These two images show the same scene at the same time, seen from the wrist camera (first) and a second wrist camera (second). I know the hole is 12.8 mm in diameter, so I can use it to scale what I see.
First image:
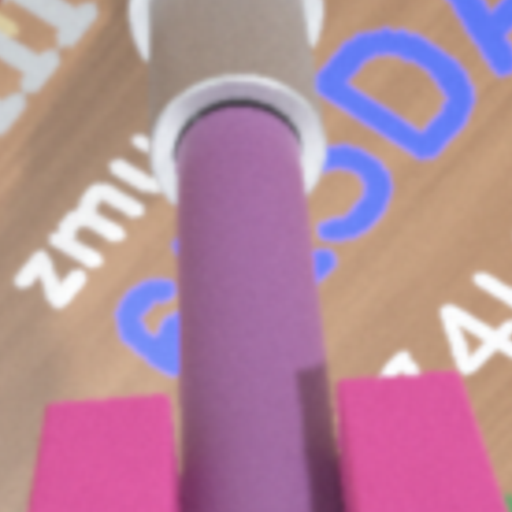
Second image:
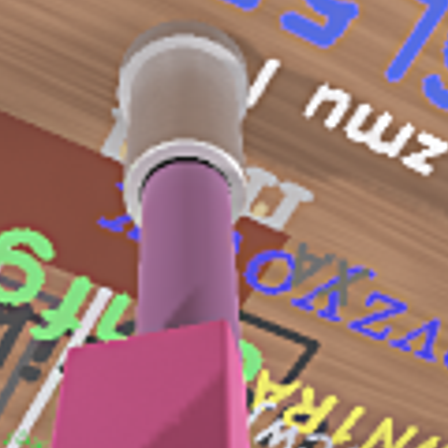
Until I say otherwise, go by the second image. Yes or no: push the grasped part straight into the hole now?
Yes. It's lined up and straight, so slide it straight in.
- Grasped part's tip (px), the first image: (238, 162)
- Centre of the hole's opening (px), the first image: (238, 155)
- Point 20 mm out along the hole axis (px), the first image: (247, 270)
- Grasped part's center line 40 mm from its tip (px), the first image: (256, 421)
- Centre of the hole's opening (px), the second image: (185, 195)
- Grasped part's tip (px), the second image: (186, 199)
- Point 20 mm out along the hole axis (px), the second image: (186, 280)
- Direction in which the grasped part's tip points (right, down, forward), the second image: [0.01, -0.57, 0.82]
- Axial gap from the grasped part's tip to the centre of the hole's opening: 1 mm
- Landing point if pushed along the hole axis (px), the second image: (186, 195)
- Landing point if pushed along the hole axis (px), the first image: (238, 156)
